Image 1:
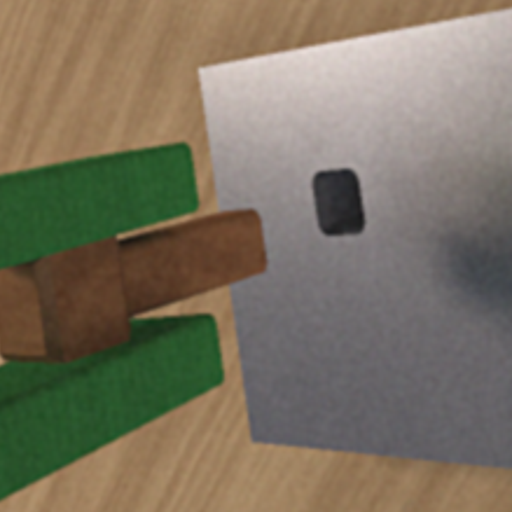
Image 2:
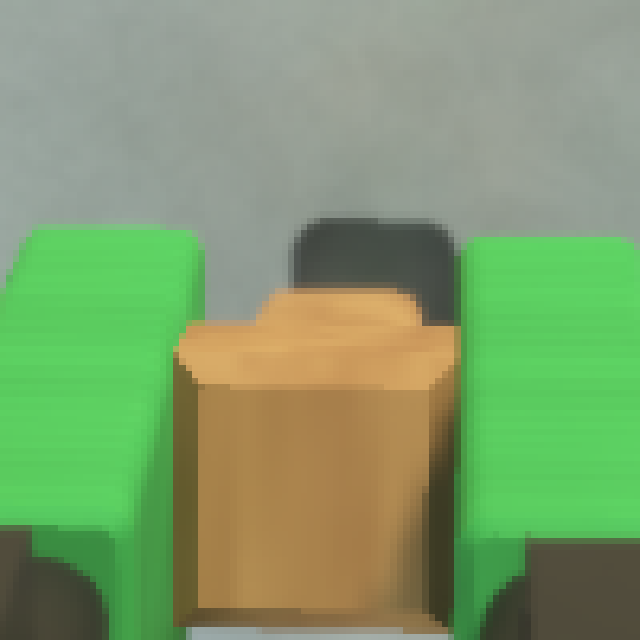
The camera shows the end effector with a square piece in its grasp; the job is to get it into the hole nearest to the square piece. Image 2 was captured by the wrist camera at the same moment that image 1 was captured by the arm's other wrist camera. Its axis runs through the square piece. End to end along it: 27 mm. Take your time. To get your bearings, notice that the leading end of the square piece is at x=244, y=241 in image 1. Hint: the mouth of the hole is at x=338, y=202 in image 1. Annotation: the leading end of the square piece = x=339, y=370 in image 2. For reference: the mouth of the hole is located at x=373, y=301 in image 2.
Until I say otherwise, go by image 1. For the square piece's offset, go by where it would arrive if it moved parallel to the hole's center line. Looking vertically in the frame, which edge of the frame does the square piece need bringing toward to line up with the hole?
The top edge
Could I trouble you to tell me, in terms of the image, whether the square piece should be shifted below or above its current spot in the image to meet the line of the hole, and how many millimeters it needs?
Above, 1.1 mm
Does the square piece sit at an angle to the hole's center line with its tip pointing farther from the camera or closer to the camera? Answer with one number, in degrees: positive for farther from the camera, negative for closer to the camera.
-1
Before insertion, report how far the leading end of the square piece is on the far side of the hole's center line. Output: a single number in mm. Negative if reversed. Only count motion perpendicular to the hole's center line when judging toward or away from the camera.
-0.3
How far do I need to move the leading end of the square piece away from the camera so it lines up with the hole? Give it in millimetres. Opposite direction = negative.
0.3
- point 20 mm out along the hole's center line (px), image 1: x=209, y=240
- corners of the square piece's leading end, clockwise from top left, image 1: x=218, y=210, x=260, y=207, x=270, y=272, x=227, y=274
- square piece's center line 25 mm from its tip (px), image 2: x=315, y=489
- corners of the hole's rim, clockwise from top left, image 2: x=292, y=216, x=459, y=221, x=454, y=385, x=289, y=380
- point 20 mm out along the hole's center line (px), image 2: x=362, y=379
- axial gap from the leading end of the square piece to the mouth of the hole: 15.8 mm
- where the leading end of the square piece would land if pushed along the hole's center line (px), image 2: x=351, y=310
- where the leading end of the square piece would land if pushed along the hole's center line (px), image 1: x=342, y=211
